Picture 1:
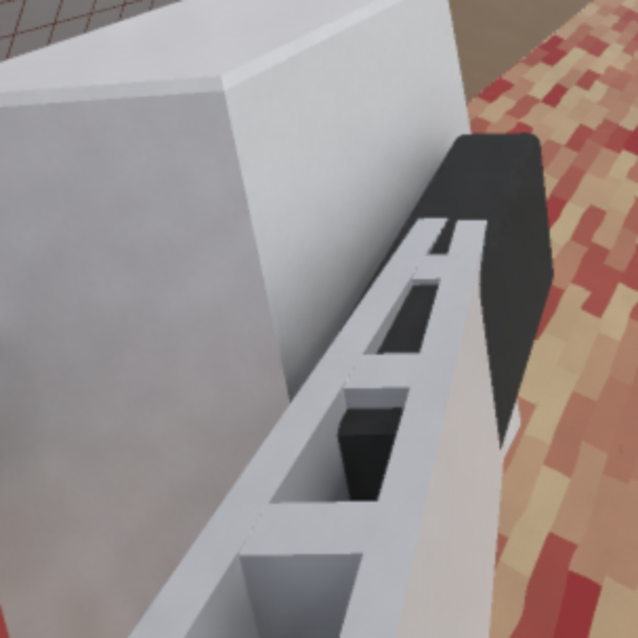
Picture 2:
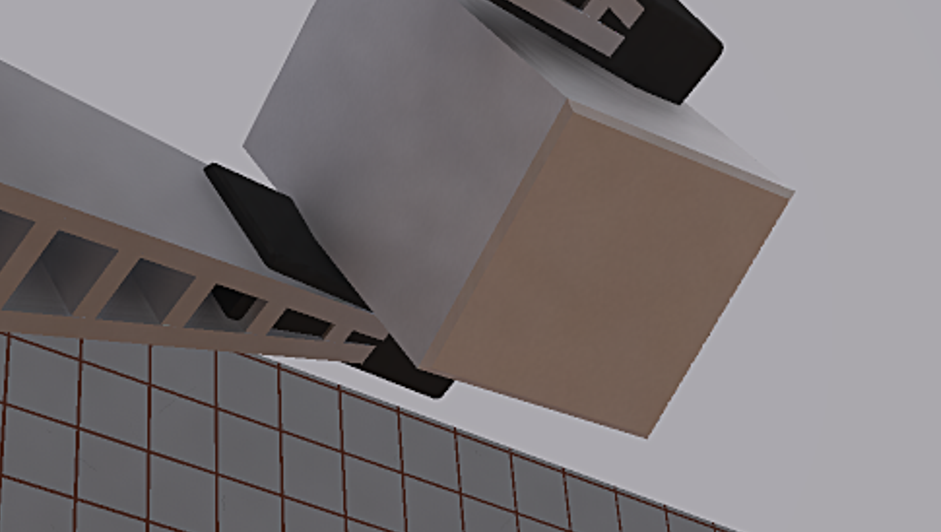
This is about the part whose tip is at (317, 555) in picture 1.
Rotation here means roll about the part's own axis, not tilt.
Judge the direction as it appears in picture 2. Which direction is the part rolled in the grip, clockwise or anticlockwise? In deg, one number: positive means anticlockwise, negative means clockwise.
8
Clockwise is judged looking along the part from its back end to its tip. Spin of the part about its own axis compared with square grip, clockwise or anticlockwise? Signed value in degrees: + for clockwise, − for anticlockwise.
8
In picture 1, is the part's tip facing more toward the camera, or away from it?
Away
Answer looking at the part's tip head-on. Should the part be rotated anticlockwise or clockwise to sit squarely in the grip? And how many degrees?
8° clockwise
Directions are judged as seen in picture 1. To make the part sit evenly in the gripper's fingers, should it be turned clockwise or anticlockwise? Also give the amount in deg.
8° anticlockwise
